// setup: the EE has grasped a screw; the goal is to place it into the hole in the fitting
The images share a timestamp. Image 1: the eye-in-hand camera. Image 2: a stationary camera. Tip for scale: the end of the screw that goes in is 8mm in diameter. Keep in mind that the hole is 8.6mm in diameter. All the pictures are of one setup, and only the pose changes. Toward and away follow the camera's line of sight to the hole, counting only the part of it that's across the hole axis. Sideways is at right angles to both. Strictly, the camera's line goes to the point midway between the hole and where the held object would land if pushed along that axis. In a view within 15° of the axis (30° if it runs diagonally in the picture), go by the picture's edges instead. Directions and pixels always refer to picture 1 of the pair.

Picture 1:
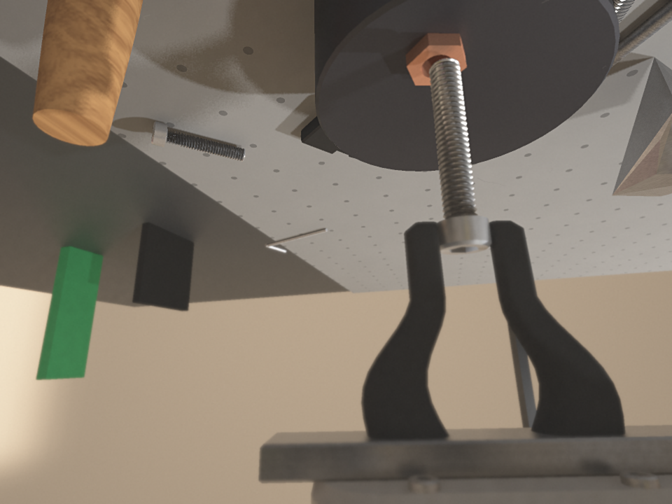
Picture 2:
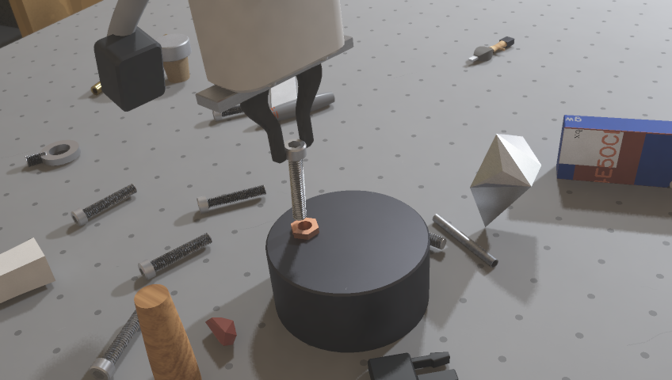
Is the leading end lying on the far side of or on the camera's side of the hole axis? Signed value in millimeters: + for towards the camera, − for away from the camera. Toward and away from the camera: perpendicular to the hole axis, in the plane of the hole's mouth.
3.6

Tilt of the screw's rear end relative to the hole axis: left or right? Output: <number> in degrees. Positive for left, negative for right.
1

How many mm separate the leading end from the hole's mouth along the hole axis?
4.1 mm

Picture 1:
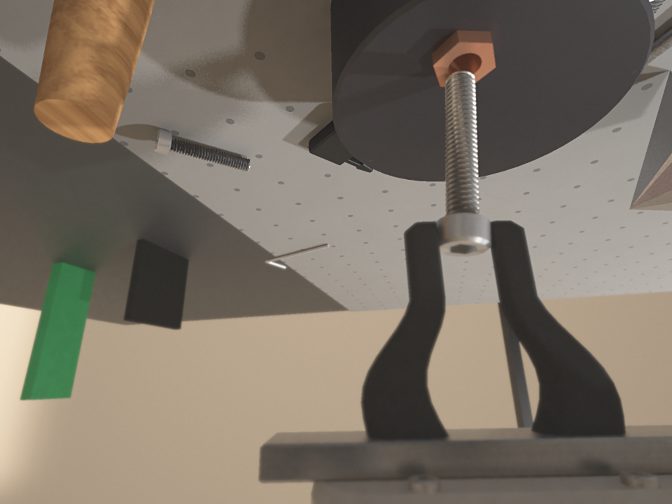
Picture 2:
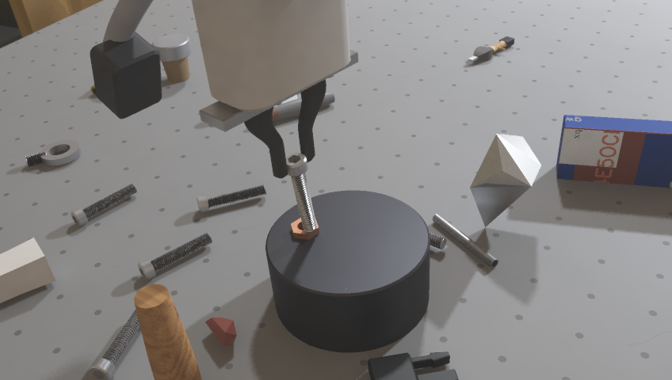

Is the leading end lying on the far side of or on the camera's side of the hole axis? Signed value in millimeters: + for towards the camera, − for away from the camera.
-4.1

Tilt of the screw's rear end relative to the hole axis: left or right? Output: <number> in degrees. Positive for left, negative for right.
6

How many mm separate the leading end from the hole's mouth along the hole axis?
0.5 mm
